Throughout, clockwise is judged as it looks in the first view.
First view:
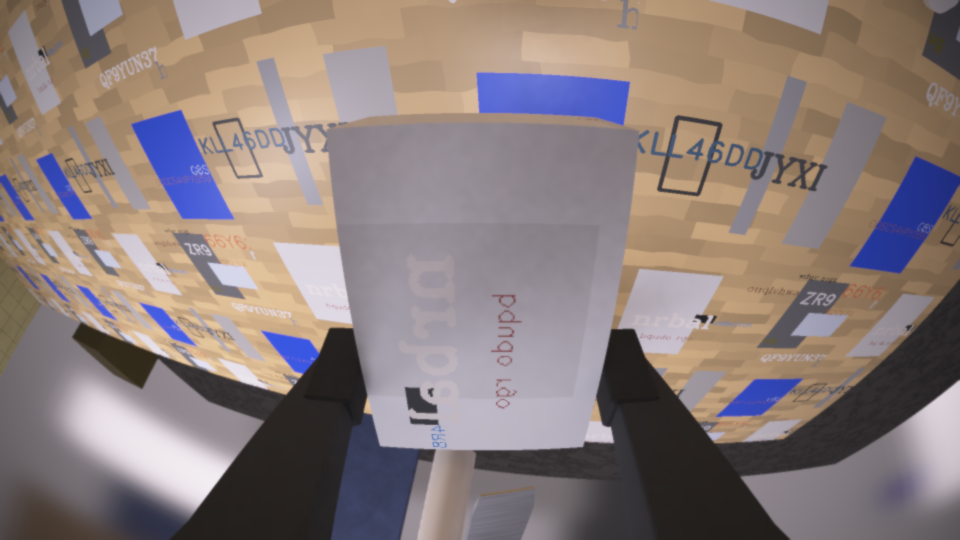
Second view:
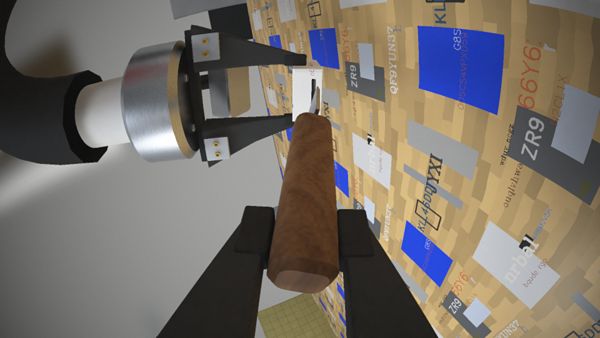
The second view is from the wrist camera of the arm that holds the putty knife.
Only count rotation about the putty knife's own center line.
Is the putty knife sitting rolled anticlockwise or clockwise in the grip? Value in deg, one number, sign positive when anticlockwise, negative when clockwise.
14
